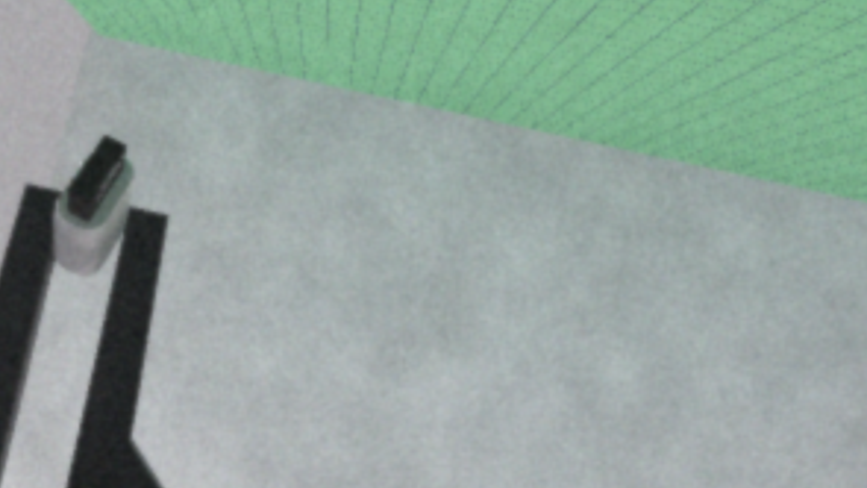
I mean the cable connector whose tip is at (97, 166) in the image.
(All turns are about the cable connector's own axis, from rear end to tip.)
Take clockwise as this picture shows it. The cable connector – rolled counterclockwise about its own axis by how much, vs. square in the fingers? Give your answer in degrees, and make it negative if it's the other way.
-16
